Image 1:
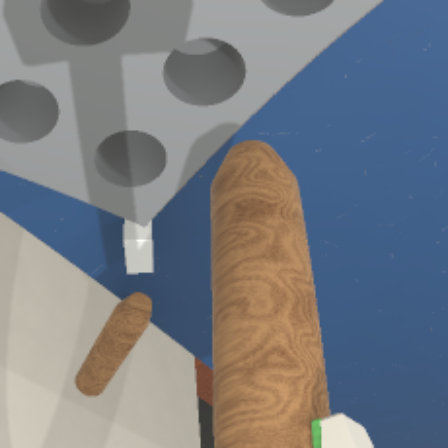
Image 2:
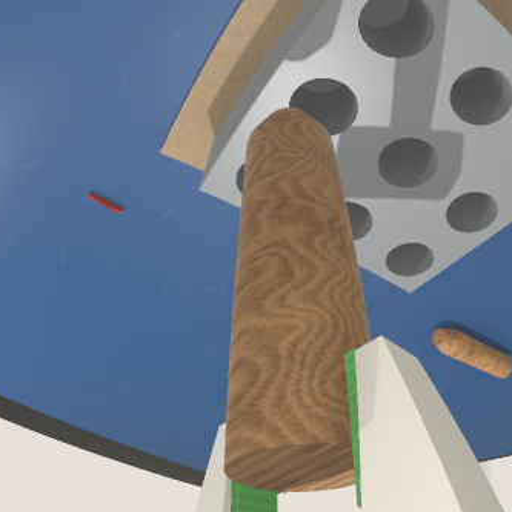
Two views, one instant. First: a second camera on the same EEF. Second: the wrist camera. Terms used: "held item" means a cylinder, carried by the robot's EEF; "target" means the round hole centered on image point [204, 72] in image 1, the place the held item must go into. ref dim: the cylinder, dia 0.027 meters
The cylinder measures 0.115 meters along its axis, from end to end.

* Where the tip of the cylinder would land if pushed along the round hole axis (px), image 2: x=291, y=83
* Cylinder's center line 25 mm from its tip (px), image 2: x=290, y=165
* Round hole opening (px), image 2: x=323, y=108
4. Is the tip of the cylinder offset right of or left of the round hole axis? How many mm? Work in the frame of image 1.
10 mm right
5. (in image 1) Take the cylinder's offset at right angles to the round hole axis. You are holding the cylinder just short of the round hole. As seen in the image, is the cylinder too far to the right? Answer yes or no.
Yes
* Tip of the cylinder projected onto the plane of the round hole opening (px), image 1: x=238, y=100
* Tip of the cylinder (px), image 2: x=288, y=128
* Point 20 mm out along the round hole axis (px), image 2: x=325, y=129
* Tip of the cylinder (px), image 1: x=251, y=159
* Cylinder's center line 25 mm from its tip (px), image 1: x=256, y=209
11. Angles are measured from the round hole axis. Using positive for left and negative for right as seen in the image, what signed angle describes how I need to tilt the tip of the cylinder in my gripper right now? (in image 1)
4°
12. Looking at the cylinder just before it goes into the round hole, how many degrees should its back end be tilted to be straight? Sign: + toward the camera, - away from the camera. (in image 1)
+2°
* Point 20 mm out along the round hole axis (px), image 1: x=208, y=97
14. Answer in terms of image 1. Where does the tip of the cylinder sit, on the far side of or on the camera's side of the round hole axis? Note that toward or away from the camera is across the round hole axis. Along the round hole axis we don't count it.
Far side
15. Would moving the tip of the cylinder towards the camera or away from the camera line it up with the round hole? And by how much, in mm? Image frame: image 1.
15 mm towards
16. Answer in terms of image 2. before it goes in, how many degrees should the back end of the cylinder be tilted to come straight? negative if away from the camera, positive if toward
-3°
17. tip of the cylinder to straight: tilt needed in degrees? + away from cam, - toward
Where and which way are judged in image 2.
-3°
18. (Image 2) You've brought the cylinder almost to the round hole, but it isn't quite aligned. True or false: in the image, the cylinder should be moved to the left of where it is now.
False
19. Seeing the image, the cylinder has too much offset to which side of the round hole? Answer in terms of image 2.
The left
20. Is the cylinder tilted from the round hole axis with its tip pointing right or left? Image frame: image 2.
Left
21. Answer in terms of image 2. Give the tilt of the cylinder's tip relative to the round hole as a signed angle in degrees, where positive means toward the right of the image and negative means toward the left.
-3°
